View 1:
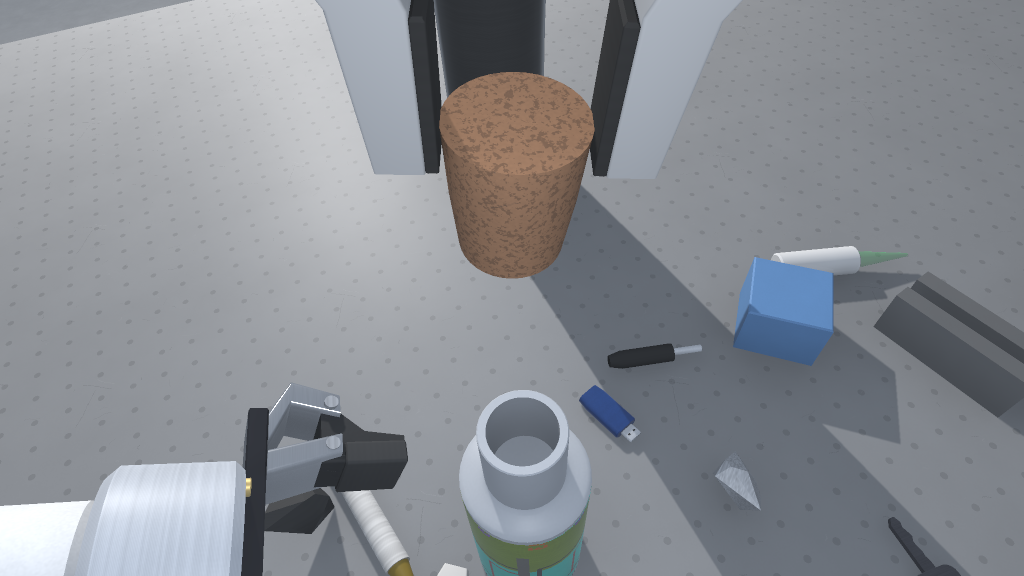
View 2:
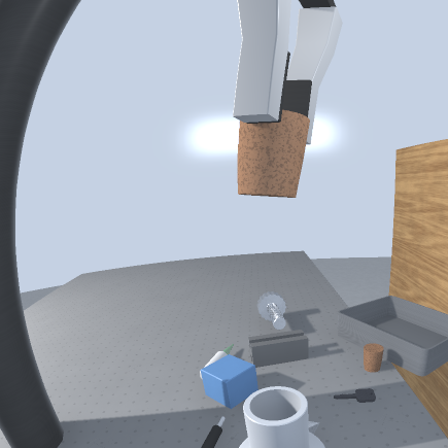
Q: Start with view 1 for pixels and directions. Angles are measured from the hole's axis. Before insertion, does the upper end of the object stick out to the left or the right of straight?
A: right

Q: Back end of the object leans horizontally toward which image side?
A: Right

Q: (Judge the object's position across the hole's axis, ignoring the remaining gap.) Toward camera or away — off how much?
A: 2 mm toward the camera.

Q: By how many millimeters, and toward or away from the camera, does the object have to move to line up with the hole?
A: 2 mm away from the camera.

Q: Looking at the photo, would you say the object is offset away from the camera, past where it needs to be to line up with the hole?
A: No

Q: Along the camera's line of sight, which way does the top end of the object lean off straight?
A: Toward the camera

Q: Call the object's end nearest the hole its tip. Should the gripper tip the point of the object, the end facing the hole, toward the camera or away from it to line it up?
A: Toward the camera
